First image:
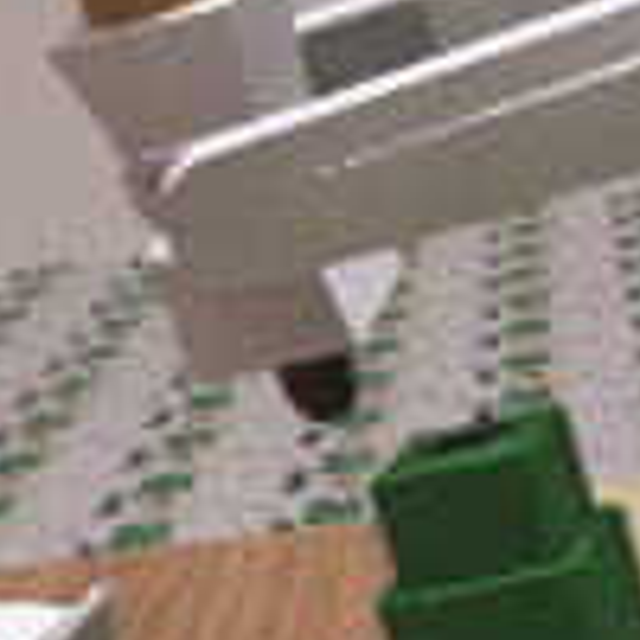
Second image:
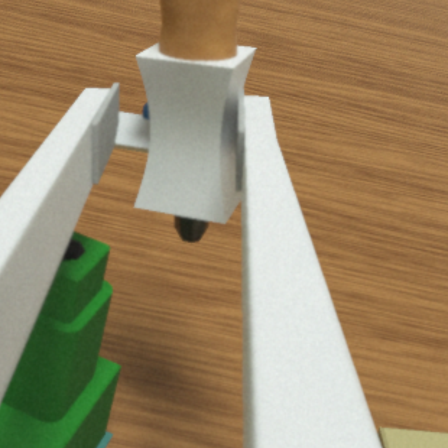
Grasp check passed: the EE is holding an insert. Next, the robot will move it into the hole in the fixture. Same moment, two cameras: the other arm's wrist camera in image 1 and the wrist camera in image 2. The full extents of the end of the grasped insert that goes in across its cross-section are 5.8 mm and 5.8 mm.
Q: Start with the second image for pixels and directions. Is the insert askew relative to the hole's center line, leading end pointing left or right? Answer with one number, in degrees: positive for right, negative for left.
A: 11
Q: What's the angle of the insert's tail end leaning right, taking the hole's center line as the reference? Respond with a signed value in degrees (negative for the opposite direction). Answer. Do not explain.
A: -11
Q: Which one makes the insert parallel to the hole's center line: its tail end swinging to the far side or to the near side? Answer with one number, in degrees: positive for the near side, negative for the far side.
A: 3
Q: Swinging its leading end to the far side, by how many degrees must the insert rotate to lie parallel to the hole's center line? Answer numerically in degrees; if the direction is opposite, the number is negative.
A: 3
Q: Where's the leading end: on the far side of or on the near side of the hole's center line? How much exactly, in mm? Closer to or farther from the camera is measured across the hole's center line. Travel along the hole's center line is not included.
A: 10.2 mm to the far side
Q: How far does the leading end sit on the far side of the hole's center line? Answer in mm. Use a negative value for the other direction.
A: 10.2
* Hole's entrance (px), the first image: (466, 439)
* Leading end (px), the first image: (333, 412)
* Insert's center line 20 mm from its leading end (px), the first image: (242, 181)
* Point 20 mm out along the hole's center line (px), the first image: (384, 170)
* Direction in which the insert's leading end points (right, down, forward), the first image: [0.28, 0.84, 0.47]
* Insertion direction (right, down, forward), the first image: [0.26, 0.92, 0.30]
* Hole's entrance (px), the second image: (63, 248)
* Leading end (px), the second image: (191, 237)
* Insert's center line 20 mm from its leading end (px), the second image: (194, 135)
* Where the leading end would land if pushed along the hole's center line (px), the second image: (189, 242)
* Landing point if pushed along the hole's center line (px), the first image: (337, 424)
